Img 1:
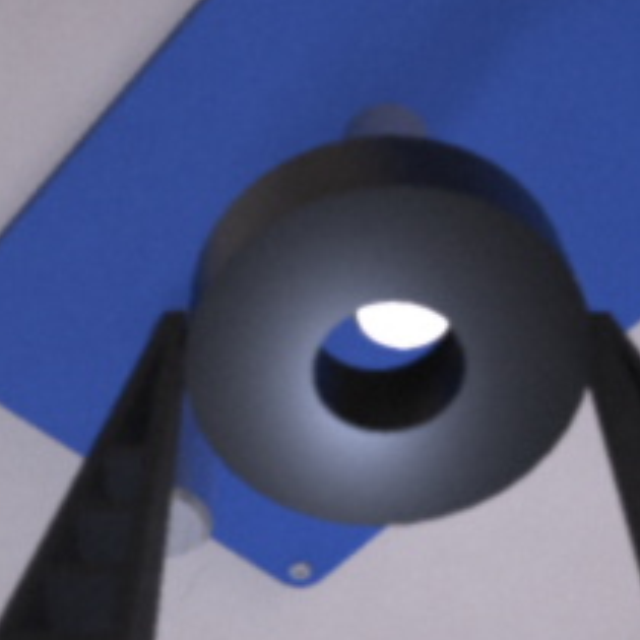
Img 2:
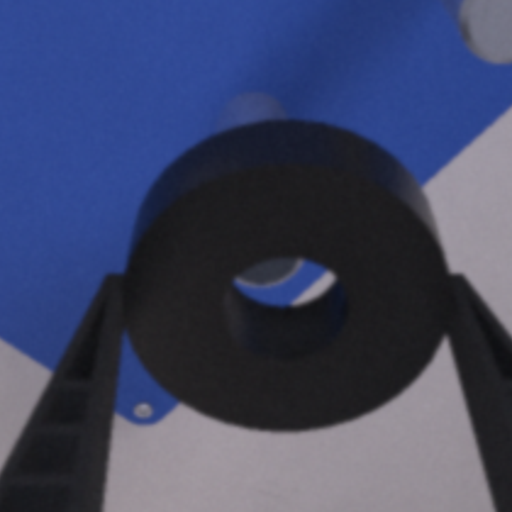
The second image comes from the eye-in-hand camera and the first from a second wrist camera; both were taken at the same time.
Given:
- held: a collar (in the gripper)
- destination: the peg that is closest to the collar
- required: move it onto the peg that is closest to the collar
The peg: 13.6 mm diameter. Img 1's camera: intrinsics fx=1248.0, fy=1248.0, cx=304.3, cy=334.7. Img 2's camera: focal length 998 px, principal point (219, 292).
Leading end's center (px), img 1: (379, 309)
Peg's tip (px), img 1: (405, 306)
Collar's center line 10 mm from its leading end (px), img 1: (386, 354)
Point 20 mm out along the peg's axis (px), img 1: (417, 405)
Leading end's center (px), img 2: (283, 258)
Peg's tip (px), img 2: (261, 253)
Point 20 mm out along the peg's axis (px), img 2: (266, 331)
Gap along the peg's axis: 1.0 mm
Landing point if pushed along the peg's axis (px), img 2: (283, 255)
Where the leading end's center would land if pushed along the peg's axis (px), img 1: (379, 304)

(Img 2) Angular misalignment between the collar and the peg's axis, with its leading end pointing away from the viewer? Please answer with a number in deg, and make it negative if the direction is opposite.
-1

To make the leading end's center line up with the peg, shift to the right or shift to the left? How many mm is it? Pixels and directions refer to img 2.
Left, 3.2 mm

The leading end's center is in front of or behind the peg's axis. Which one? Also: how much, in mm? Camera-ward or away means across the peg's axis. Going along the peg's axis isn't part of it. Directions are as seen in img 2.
Behind, 0.6 mm
